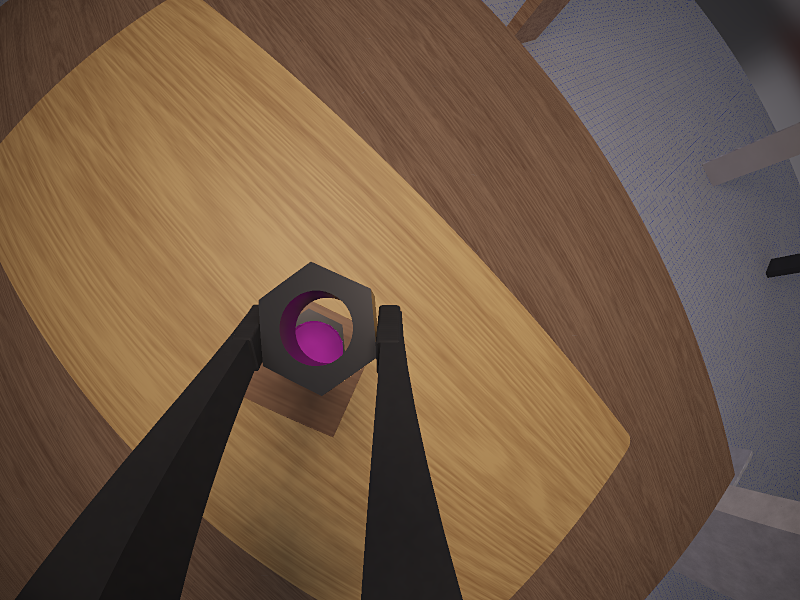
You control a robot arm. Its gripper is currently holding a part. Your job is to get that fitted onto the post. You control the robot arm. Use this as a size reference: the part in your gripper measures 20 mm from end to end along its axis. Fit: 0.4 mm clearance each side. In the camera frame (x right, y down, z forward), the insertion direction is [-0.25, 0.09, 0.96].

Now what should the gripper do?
Swing the part's back end 14 degrees to the right, pivoting on its leading end. Move the part 4.2 mm to the left and 7.7 mm toward the bottom of the picture. Then guide it straight on.
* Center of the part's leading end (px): (326, 330)
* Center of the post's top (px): (314, 349)
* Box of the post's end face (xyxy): [288, 322, 341, 376]
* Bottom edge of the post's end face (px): (315, 376)
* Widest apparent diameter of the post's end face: 54 px
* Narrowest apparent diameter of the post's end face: 53 px
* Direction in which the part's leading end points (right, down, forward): [-0.01, 0.11, 0.99]
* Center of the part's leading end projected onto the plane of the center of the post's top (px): (325, 330)
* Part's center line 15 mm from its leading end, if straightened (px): (329, 329)
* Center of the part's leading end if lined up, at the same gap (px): (315, 350)
